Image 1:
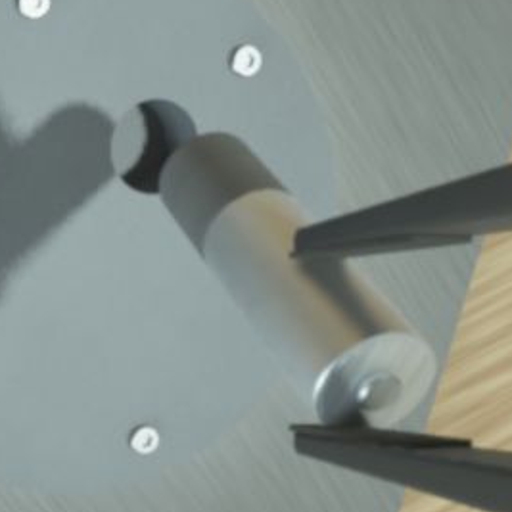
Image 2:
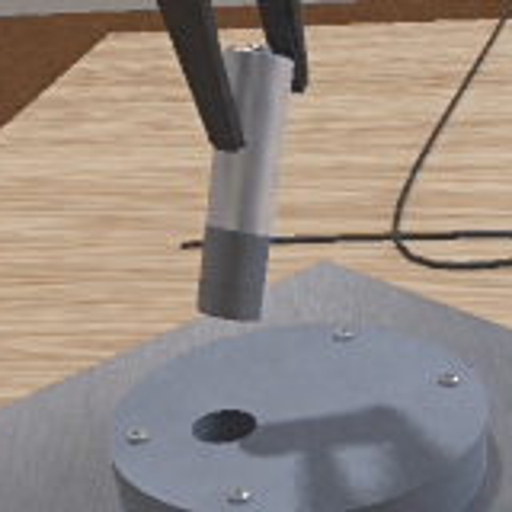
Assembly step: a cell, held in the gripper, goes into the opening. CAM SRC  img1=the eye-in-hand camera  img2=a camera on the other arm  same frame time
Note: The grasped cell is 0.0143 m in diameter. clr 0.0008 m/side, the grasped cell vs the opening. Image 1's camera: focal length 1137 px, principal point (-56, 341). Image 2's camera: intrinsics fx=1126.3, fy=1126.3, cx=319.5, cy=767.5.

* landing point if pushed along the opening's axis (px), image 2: (243, 425)
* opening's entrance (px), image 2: (224, 426)
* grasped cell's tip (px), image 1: (205, 175)
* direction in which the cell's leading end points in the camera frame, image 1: [-0.19, -0.58, 0.79]
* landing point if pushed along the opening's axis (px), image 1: (133, 163)
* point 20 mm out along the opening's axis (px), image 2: (211, 346)
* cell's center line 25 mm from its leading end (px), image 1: (279, 267)
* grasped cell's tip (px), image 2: (227, 316)

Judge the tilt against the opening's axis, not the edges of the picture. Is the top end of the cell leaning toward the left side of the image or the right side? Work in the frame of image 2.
Right side

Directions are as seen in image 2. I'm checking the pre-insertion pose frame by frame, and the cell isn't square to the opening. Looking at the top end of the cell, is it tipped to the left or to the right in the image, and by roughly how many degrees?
To the right, about 16°
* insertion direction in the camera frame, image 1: [-0.23, -0.21, 0.95]
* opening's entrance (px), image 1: (155, 147)

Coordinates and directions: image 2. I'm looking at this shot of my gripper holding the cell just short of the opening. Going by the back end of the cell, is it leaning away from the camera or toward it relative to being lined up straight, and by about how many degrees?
Away from the camera, 17°
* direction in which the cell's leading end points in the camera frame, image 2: [-0.16, 0.87, 0.46]

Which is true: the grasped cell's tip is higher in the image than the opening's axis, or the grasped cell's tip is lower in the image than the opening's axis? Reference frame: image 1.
lower

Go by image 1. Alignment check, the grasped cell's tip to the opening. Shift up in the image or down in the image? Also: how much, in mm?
3.2 mm up
